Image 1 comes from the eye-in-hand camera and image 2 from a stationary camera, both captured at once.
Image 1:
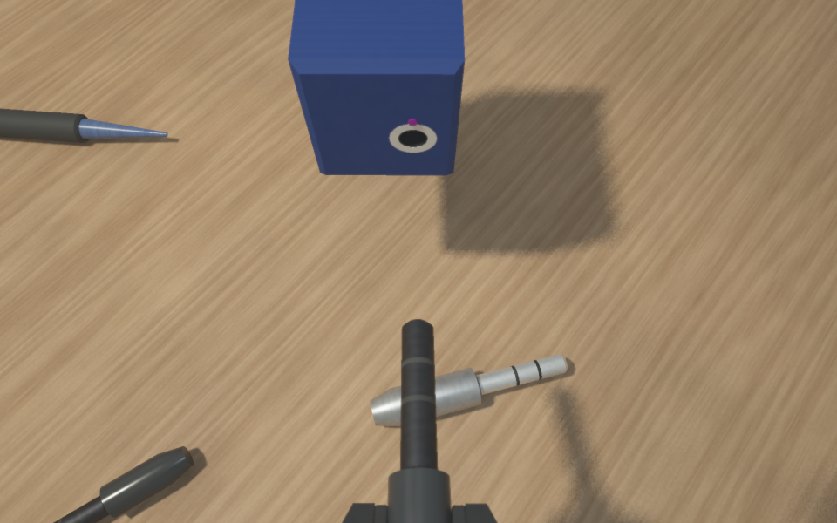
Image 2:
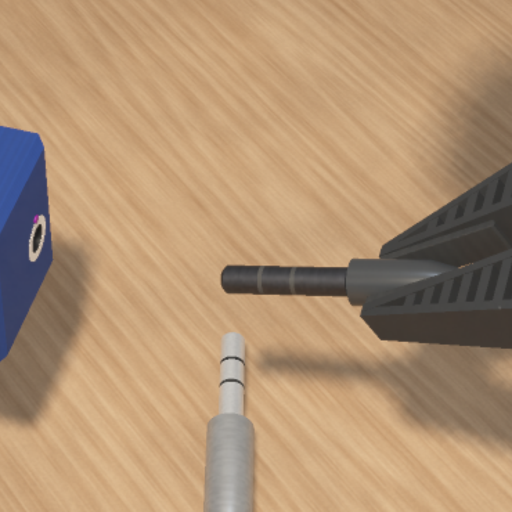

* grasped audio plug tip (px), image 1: (417, 325)
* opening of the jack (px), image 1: (413, 138)
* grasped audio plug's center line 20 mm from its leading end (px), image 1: (418, 421)
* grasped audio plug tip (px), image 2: (224, 279)
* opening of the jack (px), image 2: (37, 238)
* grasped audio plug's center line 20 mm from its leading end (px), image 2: (309, 281)
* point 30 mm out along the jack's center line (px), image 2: (163, 265)
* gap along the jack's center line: 43.8 mm
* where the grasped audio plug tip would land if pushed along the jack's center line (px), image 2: (39, 238)
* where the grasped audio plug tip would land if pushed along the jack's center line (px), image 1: (417, 141)
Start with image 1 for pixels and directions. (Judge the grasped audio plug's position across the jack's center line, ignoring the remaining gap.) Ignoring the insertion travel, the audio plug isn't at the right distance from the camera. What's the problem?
It's too far from the camera.
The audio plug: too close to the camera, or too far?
Too far
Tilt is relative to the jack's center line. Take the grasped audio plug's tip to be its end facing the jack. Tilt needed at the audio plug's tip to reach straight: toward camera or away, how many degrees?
Toward, 15°
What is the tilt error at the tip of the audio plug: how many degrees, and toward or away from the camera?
15° away from the camera
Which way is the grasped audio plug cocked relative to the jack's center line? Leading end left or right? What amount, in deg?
0 degrees
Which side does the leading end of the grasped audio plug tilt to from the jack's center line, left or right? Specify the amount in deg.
0 degrees
